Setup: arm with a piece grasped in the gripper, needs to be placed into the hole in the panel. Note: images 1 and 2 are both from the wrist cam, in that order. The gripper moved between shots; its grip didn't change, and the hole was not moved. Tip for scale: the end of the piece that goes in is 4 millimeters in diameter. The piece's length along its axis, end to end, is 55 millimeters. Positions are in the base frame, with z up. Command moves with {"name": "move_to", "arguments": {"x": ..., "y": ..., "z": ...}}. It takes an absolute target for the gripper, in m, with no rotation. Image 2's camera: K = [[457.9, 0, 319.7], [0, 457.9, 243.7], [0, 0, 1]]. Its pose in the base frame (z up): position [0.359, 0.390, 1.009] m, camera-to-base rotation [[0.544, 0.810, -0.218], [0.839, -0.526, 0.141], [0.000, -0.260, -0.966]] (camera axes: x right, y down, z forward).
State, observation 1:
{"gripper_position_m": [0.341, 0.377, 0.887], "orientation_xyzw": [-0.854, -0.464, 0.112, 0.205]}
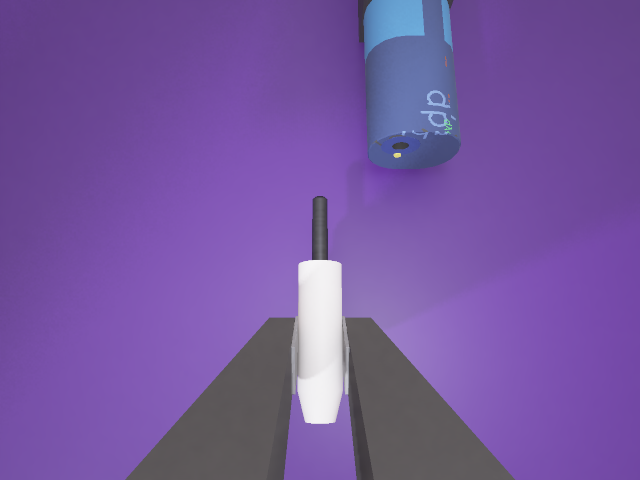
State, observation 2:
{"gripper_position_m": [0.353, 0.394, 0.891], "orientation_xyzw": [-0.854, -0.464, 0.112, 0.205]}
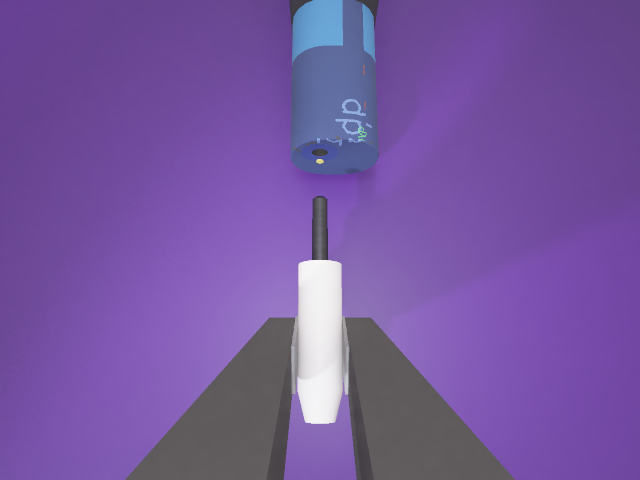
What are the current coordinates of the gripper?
[0.353, 0.394, 0.891]

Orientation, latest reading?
[-0.854, -0.464, 0.112, 0.205]

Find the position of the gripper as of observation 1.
[0.341, 0.377, 0.887]

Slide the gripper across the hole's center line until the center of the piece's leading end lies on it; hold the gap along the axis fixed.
{"name": "move_to", "arguments": {"x": 0.353, "y": 0.394, "z": 0.891}}
